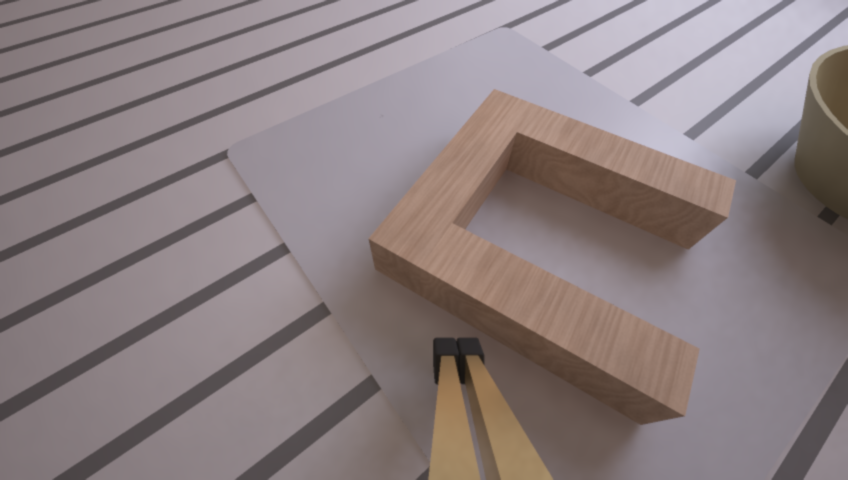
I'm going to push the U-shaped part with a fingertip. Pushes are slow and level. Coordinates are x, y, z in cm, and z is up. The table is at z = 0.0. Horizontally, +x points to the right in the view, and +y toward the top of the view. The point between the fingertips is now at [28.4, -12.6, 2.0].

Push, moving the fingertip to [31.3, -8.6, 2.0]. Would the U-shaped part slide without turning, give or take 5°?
Yes
